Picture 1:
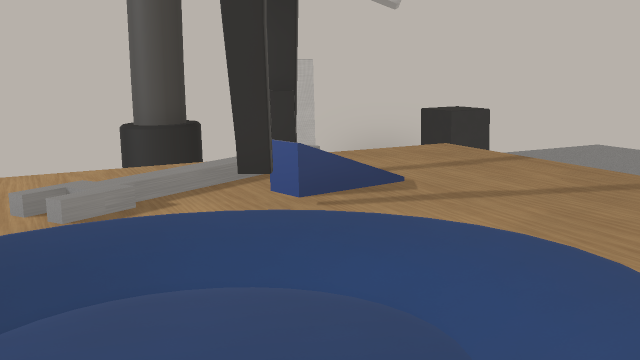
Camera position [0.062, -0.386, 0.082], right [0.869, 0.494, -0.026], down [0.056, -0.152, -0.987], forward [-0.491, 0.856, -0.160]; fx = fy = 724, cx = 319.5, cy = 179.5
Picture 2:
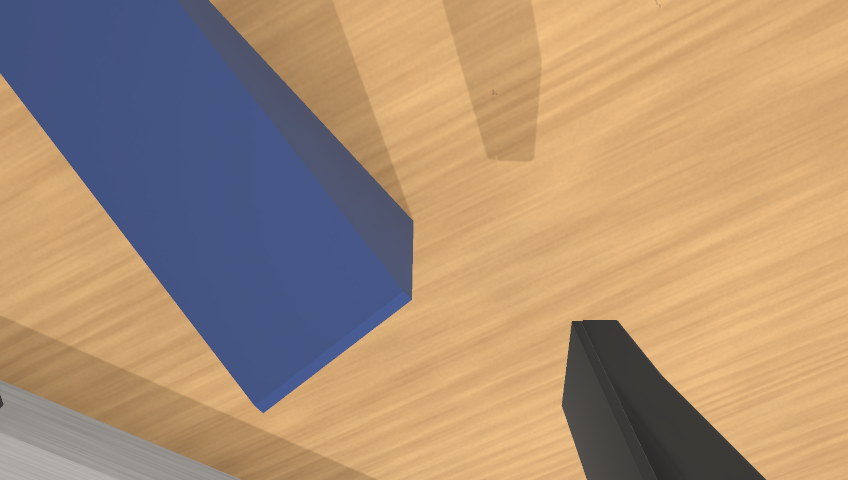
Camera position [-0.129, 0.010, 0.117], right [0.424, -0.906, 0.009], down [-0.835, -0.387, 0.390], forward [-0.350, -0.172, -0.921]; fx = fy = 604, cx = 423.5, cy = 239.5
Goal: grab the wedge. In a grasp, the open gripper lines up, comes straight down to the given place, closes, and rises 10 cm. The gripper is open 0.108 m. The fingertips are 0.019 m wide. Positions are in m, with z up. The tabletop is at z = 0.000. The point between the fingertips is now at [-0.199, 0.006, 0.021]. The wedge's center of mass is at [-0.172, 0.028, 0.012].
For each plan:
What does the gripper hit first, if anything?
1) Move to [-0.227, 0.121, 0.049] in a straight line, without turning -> The wedge
